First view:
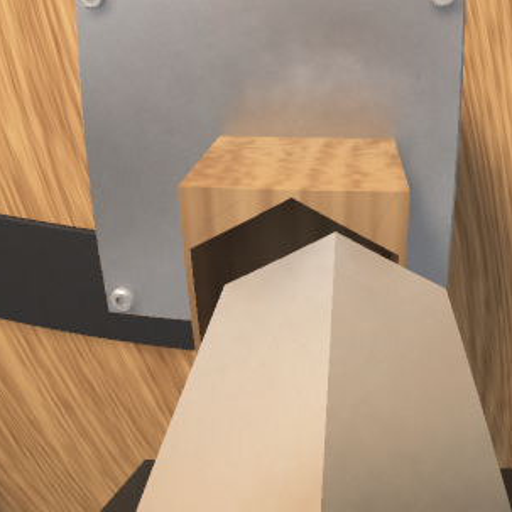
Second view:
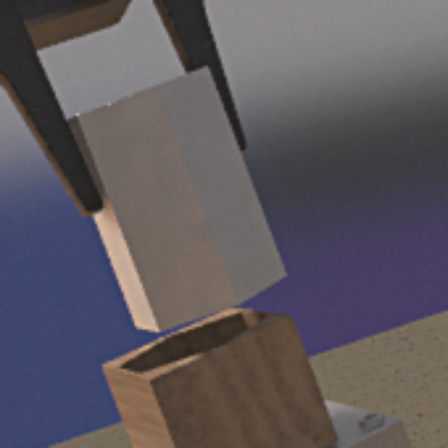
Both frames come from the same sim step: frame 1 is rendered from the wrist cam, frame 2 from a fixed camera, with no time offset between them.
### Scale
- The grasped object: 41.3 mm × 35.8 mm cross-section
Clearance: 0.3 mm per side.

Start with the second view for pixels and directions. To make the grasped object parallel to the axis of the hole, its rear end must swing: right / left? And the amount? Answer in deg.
0 degrees

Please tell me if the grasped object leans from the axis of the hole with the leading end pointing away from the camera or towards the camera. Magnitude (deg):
0 degrees

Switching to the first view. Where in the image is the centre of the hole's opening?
(293, 304)

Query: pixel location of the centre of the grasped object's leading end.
(334, 340)

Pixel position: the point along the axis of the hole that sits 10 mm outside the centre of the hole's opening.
(288, 336)

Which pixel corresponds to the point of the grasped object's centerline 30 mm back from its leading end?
(328, 474)

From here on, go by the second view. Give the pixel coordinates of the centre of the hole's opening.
(193, 341)

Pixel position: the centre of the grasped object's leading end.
(210, 301)

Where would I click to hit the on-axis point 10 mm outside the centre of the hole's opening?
(179, 304)

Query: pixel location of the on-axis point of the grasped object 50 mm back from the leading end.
(140, 117)

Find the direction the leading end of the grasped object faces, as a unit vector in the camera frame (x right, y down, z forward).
[0.35, 0.93, 0.05]

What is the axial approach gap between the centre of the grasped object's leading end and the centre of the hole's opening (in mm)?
7.7 mm

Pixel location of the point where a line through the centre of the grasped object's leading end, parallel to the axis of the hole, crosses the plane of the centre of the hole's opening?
(221, 330)

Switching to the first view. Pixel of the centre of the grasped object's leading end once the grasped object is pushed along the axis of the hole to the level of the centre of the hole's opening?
(335, 316)
